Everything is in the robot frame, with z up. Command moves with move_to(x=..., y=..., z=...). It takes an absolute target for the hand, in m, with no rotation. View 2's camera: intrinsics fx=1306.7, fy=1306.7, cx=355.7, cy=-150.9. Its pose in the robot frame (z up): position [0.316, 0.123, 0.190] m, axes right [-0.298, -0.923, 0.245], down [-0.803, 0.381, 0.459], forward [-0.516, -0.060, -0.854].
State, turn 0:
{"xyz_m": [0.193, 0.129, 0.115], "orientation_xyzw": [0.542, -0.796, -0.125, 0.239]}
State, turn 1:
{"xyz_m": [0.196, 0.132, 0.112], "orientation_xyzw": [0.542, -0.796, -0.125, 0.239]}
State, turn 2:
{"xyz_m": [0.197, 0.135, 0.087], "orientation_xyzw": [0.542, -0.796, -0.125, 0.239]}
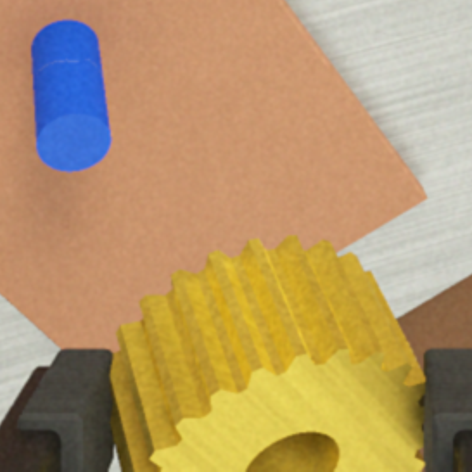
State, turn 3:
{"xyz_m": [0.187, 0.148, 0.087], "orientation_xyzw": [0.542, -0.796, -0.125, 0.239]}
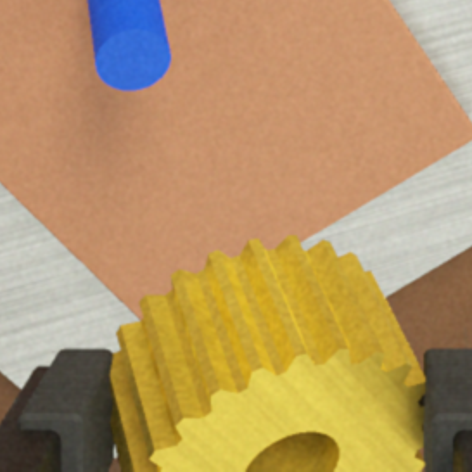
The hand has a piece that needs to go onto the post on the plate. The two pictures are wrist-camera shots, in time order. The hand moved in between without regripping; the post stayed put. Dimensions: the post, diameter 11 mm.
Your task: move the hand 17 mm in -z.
move_to(x=0.187, y=0.148, z=0.070)
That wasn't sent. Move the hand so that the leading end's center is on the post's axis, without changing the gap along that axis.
move_to(x=0.201, y=0.152, z=0.087)
